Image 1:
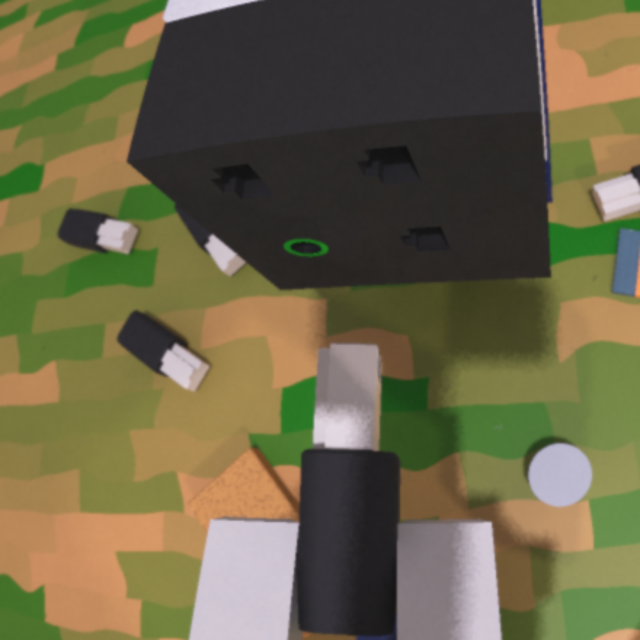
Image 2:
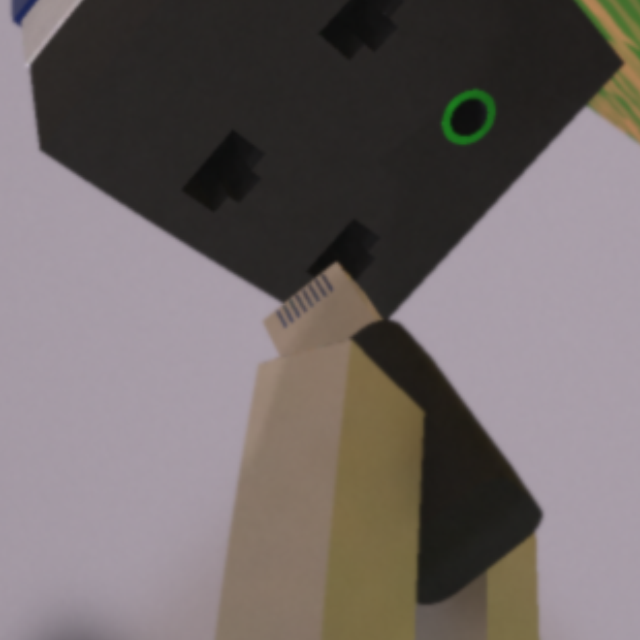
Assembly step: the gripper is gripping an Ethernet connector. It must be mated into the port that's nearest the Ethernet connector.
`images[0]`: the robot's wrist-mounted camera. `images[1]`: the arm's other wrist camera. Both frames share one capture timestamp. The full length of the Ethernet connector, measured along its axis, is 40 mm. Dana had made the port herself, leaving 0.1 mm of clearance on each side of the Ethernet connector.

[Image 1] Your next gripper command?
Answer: Twist the Ethernet connector 12° counterclockwise, as seen from its tail end. Move the Ethernet connector 0.41 cm right and 0.15 cm towards the camera. Then slide it straight in.
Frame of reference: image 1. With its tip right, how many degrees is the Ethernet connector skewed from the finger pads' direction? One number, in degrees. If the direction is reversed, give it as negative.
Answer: 2
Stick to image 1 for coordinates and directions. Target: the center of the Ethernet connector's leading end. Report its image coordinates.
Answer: (357, 352)
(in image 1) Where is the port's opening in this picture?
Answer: (393, 166)
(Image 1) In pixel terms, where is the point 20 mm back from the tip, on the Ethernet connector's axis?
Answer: (352, 489)
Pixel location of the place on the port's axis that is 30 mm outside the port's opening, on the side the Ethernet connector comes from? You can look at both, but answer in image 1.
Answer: (385, 346)
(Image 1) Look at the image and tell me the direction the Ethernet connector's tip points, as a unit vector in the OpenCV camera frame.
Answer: [0.01, -0.97, 0.26]
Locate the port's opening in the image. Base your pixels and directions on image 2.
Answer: (223, 171)
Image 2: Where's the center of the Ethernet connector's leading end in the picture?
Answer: (313, 305)
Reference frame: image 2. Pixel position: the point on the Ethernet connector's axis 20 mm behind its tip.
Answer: (377, 411)
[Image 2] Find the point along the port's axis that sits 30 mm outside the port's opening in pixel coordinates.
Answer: (284, 288)
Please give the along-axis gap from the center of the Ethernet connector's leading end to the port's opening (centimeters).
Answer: 3.08
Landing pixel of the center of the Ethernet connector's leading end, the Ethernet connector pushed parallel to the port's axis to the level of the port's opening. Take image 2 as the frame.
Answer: (245, 185)
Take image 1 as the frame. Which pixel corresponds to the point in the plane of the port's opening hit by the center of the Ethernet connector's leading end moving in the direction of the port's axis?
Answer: (368, 169)
